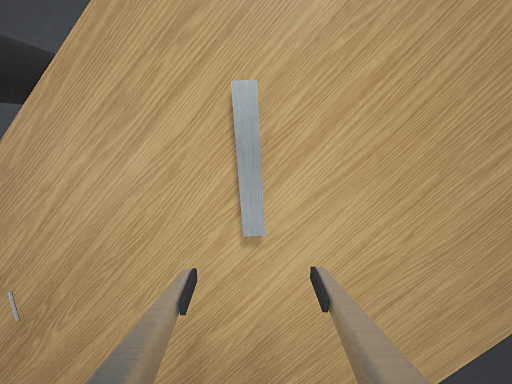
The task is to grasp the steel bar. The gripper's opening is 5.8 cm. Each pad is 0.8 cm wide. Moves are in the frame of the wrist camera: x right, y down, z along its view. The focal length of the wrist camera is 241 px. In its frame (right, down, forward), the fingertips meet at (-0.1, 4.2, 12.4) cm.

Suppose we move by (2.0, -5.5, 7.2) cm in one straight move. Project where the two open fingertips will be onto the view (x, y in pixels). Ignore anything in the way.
(243, 176) and (315, 175)

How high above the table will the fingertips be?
4.3 cm

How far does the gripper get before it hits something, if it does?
All the way

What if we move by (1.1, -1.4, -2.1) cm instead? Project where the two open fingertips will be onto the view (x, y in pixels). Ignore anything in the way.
(211, 256) and (346, 254)

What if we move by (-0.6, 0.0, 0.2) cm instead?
(185, 273) and (296, 271)

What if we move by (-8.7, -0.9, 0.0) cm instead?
(28, 255) and (142, 254)

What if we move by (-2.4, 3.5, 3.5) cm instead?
(173, 309) and (261, 307)

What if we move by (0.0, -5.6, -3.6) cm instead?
(173, 154) and (331, 152)

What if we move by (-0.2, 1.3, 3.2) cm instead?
(206, 277) and (295, 275)

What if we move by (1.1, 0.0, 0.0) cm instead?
(218, 274) and (330, 272)

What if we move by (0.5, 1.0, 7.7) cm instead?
(226, 255) and (295, 254)
